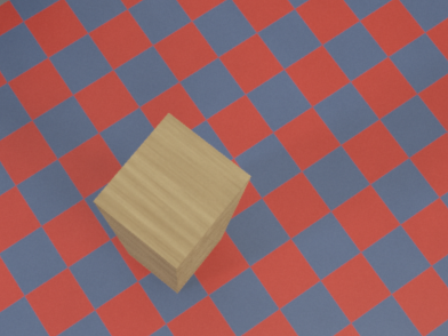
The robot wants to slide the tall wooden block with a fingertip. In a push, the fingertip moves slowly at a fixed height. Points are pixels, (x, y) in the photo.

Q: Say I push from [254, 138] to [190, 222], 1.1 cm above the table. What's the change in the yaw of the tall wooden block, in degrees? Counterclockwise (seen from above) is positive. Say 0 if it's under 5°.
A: 0
